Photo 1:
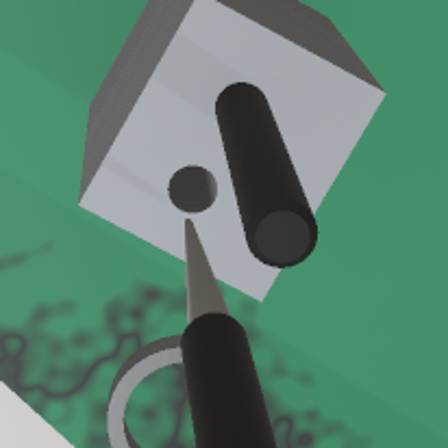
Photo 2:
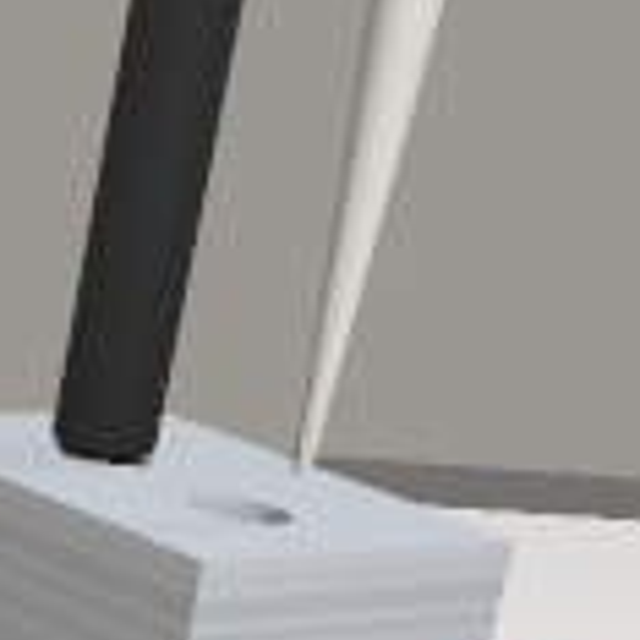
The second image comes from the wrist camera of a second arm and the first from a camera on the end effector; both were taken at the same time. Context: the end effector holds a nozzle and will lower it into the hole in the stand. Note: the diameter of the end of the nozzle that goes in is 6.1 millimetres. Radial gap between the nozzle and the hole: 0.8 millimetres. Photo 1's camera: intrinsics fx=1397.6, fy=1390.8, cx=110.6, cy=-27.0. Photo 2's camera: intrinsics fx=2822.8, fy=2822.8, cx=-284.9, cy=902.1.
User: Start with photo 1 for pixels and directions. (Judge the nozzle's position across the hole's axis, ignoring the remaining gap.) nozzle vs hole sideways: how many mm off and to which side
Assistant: 1.4 mm, left
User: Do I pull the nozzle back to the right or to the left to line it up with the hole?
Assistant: right
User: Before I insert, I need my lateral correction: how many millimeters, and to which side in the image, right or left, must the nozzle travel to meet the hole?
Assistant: 1.4 mm, right
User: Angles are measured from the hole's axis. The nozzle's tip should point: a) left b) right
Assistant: b
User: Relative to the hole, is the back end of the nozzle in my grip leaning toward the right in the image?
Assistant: Yes
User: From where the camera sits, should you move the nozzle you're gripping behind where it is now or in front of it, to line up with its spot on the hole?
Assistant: In front
